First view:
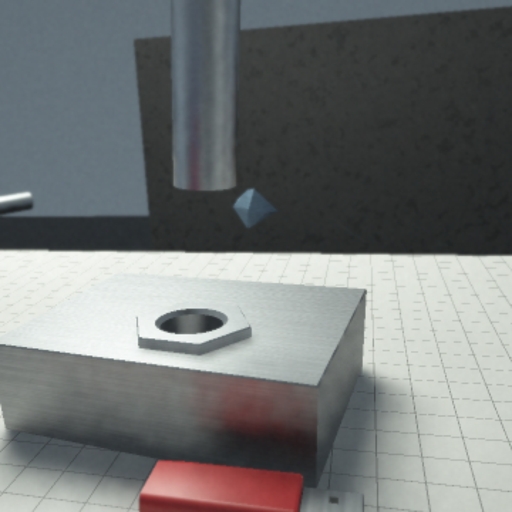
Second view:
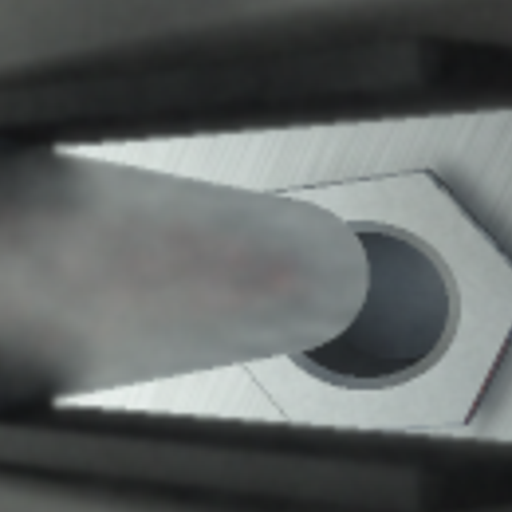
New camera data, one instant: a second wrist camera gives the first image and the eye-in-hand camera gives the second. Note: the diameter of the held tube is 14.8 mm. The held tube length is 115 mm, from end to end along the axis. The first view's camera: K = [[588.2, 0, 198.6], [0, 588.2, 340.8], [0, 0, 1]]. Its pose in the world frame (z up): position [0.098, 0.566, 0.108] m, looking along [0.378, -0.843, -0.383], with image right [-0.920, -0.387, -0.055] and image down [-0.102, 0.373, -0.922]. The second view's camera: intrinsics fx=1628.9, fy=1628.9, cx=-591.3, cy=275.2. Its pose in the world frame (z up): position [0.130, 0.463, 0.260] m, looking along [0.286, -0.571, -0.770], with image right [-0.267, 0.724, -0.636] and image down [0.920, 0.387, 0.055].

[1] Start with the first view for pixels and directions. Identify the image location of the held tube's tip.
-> (204, 184)
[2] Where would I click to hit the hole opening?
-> (191, 320)
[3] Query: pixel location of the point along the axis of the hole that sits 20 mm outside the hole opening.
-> (186, 243)
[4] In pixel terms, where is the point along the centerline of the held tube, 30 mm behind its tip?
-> (205, 42)
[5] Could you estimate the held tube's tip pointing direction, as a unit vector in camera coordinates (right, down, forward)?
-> [0.00, 0.91, 0.41]
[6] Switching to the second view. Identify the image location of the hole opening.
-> (360, 305)
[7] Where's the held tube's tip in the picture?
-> (279, 275)
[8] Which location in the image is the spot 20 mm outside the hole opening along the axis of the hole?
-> (323, 319)
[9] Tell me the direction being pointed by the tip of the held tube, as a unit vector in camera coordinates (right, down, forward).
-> [0.61, 0.00, 0.79]
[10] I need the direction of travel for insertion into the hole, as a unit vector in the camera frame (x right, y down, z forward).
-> [0.64, -0.05, 0.77]
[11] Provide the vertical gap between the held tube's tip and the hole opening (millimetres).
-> 33 mm
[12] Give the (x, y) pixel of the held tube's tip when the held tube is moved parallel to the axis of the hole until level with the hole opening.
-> (347, 259)
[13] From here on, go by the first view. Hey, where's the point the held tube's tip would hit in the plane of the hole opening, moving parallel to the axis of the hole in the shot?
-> (211, 317)
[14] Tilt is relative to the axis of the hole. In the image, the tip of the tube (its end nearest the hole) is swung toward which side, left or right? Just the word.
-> left
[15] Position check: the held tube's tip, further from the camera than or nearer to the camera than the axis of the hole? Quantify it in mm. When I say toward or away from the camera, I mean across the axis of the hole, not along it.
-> further, 1 mm
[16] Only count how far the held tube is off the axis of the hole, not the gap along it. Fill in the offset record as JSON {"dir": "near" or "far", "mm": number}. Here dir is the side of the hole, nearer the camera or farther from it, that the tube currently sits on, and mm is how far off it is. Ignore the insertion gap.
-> {"dir": "far", "mm": 1}
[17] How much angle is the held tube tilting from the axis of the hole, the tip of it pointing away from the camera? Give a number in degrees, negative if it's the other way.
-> 2
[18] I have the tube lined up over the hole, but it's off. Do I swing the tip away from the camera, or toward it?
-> Toward the camera.
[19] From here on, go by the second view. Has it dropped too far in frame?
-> No
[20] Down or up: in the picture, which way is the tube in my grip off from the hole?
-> up
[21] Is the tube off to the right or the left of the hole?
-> It's off to the left.
